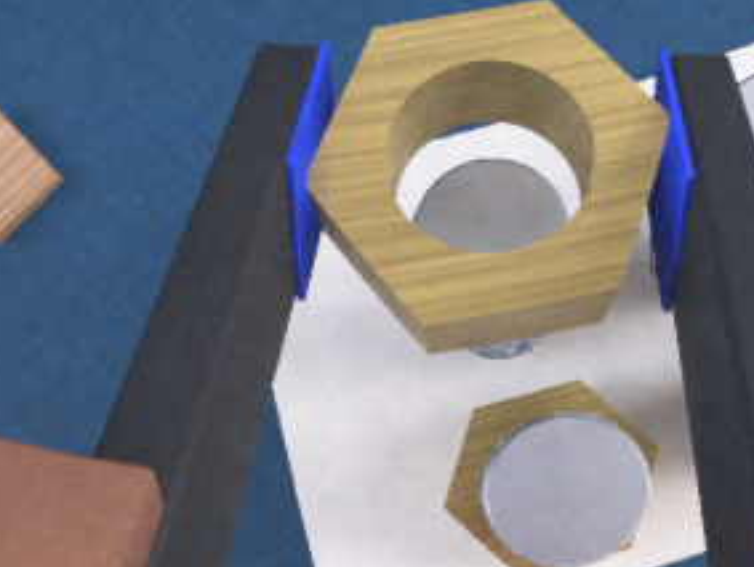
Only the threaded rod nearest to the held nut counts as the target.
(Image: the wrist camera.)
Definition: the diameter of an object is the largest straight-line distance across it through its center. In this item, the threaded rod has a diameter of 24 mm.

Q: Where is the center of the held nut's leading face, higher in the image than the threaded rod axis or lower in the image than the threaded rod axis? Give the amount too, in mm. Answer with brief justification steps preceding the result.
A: Bottom at [488, 205], threaded rod at [491, 230]
Gap along the axis ≈ 15.3 mm
Pushed straight on, it lands at [490, 228]
Its miss has a component of 2.1 px up in the image
Scale that way ≈ 6.47 px/mm
Offset = 2.1 / 6.47 = 0.3 mm
Answer: 0.3 mm higher

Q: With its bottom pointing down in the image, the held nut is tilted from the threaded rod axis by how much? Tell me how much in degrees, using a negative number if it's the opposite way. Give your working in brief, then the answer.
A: Bottom at [488, 205]
20 mm back along its center line: [490, 154]
If it were straight, that would be at [483, 167]
The difference has a component of 12.7 px up in the image
At about 8.03 px/mm, that's 12.7 / 8.03 = 1.6 mm
Its rear end leans asin(1.6 / 20) = 5° that way, so its bottom points down in the image
Answer: 5

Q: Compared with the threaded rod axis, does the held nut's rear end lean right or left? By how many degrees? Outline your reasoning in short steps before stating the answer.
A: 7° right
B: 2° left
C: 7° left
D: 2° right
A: Bottom at [488, 205]
20 mm back along its center line: [490, 154]
If it were straight, that would be at [483, 167]
The difference has a component of 6.9 px right
At about 8.57 px/mm, that's 6.9 / 8.57 = 0.8 mm
Its rear end leans asin(0.8 / 20) = 2° that way, so its bottom points left
Answer: D
